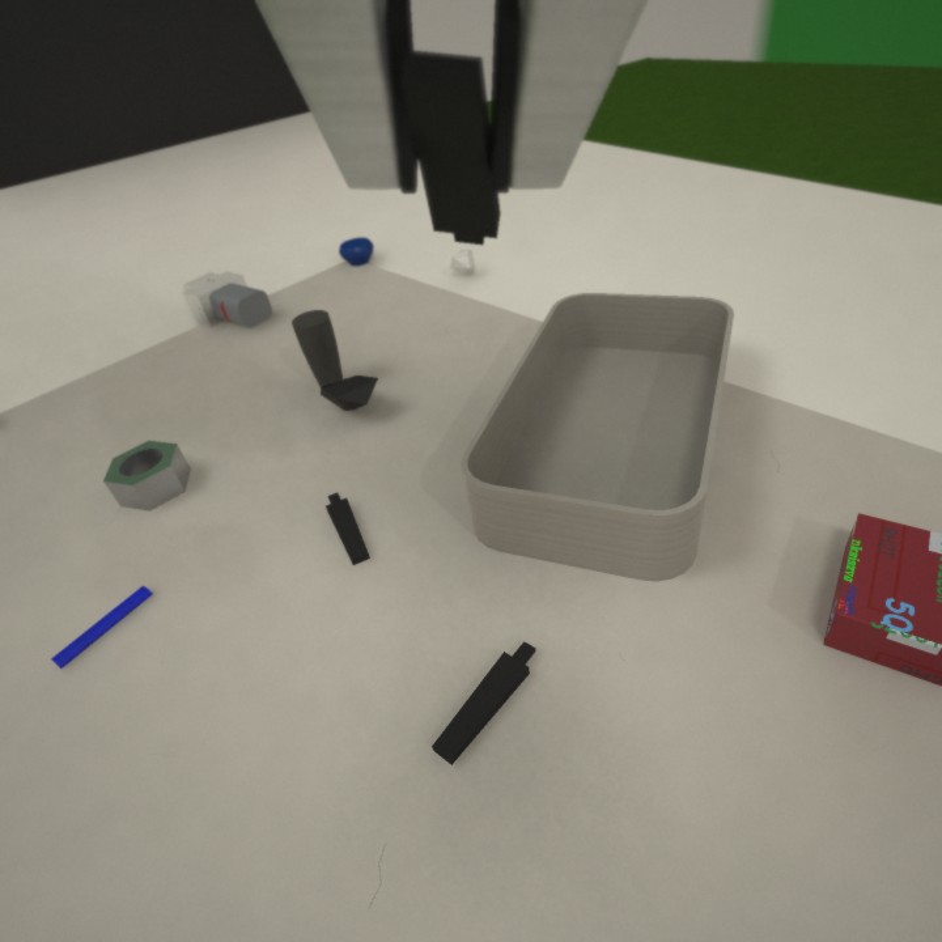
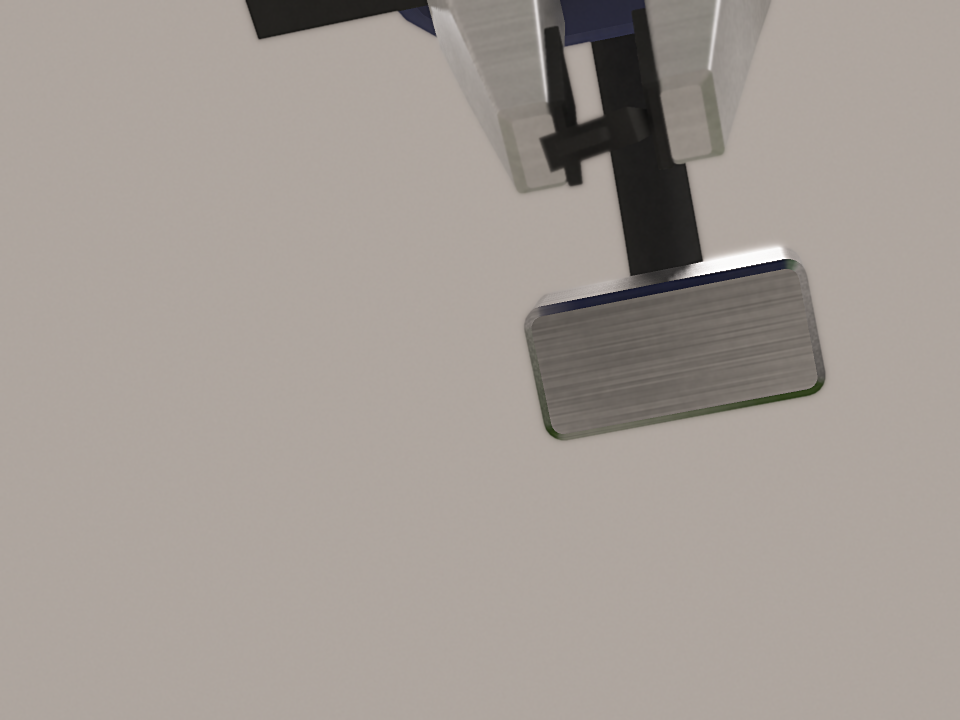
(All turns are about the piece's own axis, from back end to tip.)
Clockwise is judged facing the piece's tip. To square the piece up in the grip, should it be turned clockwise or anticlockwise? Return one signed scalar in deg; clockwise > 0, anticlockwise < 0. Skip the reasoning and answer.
8

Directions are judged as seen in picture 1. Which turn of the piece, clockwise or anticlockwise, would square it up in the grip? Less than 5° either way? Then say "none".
Anticlockwise

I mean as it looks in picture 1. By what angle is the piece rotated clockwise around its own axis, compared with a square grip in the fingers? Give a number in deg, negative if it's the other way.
8
